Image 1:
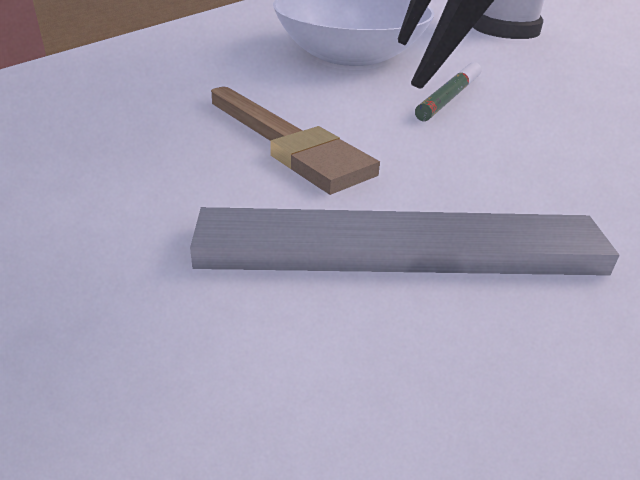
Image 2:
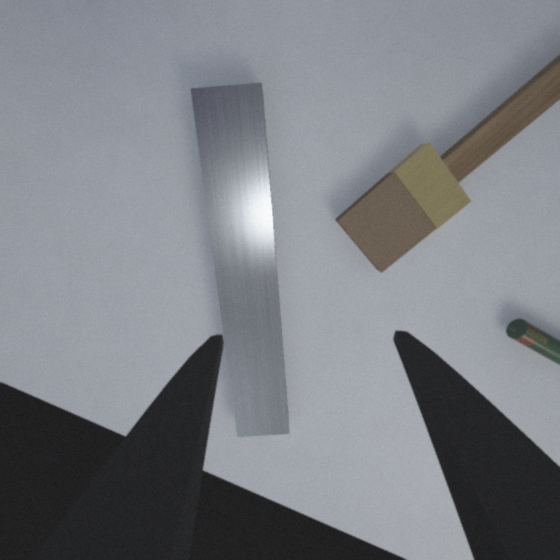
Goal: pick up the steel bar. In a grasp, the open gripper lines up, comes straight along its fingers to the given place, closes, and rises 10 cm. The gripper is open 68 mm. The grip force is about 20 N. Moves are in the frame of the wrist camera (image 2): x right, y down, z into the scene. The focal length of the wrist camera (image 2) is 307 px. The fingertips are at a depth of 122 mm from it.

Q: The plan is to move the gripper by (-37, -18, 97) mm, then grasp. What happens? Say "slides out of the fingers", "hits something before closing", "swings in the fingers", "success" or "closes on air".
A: success

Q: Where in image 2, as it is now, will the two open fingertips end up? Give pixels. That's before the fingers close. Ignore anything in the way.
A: (196, 288) and (291, 285)

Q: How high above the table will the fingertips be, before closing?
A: 5 mm
